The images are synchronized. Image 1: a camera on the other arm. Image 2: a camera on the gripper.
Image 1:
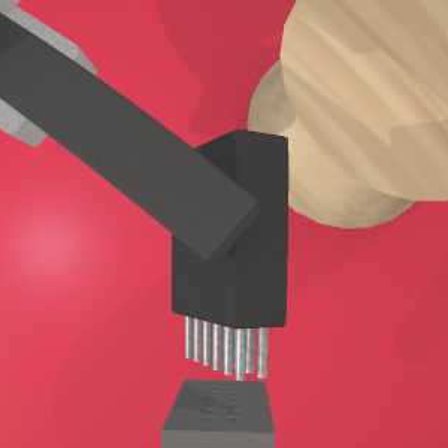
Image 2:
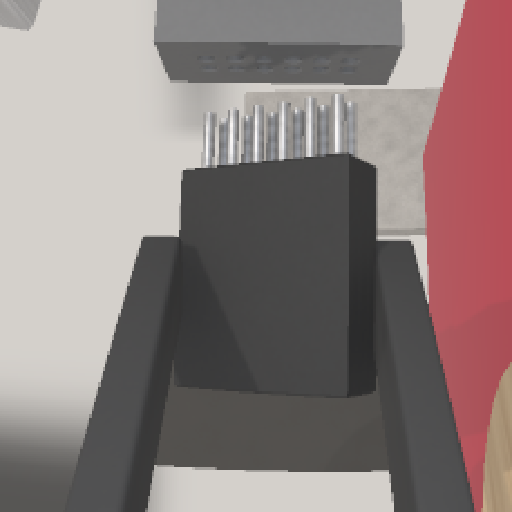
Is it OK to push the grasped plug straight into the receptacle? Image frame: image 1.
No. Twist the grasped plug 29 deg clockwise, as seen from its rear end. Then slide it straight in.
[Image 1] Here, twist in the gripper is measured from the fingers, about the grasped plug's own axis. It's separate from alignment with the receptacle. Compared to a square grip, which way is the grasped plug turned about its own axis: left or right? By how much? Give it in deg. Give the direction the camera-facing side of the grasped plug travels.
Right, 29 deg
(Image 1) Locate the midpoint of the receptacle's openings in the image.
[222, 401]
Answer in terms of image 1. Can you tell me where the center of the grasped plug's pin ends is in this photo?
[222, 366]
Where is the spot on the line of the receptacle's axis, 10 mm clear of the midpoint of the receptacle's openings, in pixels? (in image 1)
[223, 338]
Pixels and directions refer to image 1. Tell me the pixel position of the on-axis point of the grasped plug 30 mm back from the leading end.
[224, 169]
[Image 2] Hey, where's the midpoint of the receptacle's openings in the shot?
[278, 64]
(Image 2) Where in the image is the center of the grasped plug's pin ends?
[278, 108]
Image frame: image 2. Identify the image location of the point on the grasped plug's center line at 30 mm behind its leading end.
[273, 361]
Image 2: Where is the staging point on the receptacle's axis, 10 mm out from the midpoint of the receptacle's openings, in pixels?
[277, 143]
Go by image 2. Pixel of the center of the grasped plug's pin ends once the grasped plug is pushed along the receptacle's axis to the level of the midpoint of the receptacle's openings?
[279, 64]
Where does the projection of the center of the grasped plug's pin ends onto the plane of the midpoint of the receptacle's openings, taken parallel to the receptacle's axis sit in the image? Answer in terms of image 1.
[221, 401]
